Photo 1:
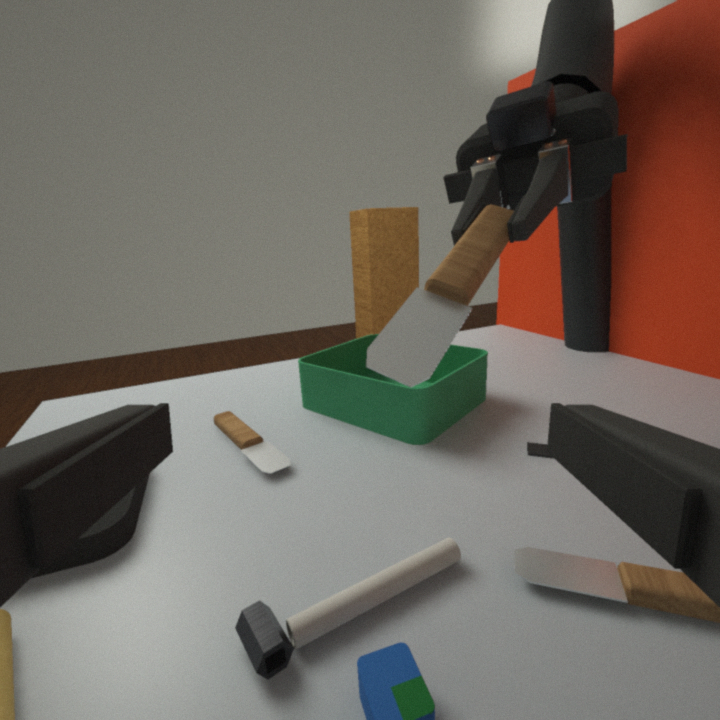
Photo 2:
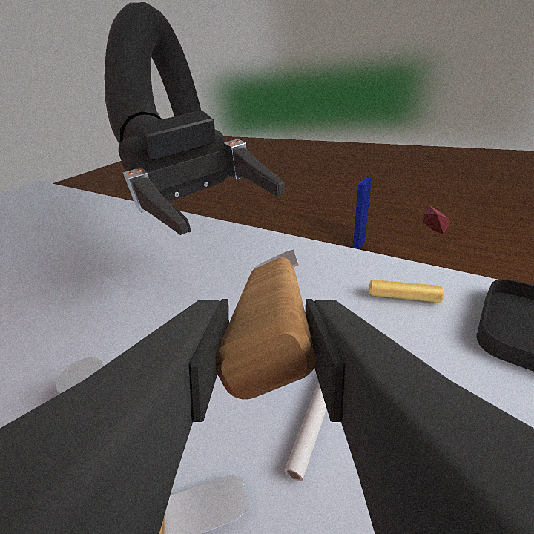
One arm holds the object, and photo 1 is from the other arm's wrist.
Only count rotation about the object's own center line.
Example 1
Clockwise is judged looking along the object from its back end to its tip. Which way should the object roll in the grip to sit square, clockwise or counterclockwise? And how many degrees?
25 deg clockwise
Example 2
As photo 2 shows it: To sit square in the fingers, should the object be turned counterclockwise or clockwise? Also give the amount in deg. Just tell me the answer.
25 deg clockwise
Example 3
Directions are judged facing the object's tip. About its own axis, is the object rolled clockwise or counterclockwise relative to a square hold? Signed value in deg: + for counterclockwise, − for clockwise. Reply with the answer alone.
-25
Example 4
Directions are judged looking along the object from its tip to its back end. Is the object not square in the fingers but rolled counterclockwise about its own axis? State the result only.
no
